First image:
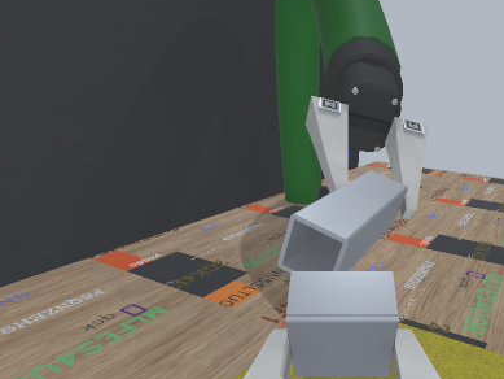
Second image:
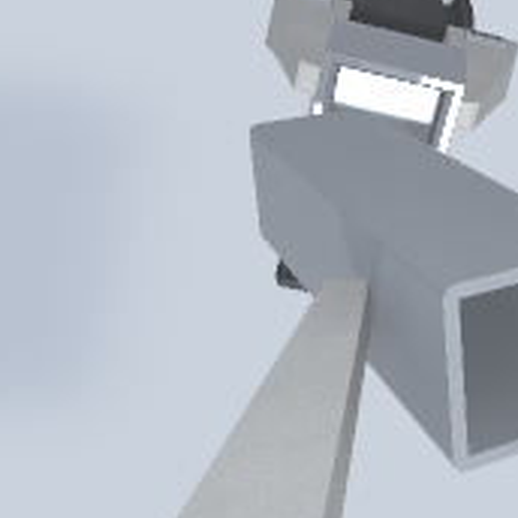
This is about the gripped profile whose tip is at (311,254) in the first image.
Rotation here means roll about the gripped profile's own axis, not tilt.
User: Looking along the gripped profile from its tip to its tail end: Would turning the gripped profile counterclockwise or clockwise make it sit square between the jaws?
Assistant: counterclockwise
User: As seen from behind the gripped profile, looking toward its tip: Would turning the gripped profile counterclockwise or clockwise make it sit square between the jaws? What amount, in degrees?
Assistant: 4° clockwise
